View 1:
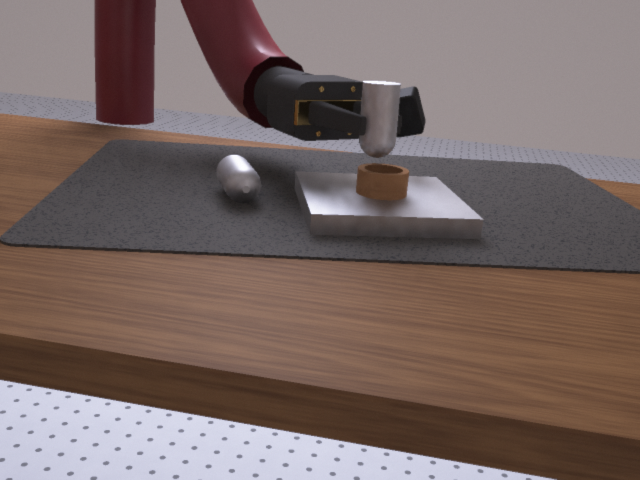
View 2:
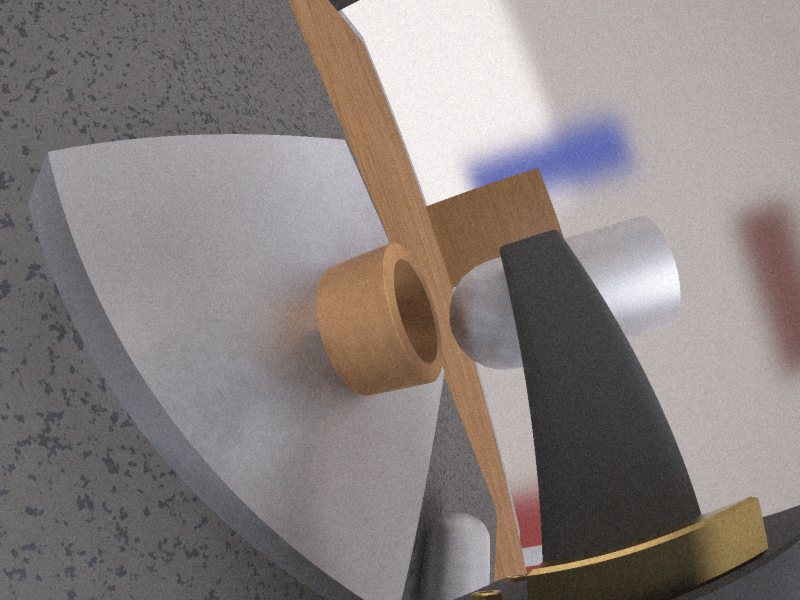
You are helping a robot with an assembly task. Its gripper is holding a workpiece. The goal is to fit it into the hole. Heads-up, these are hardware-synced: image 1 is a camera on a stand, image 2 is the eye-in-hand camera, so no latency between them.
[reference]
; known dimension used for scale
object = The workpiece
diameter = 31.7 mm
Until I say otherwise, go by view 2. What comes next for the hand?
Shift the workpiece 7.7 mm up in the image and 0.6 mm away from the camera. Then slide it straight in.
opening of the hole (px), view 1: (383, 169)
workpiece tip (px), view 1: (376, 157)
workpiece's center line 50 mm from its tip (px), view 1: (380, 98)
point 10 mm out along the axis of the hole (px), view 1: (384, 157)
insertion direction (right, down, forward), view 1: [-0.07, 0.95, 0.31]
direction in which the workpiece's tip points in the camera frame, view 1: [-0.06, 0.96, 0.28]
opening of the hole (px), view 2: (417, 310)
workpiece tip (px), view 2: (453, 327)
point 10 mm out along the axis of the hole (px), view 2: (448, 301)
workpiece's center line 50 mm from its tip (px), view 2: (616, 282)
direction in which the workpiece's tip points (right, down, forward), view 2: [-0.90, 0.26, 0.36]
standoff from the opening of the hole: 9.2 mm
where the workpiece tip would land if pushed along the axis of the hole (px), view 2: (424, 335)
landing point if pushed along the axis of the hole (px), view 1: (375, 167)
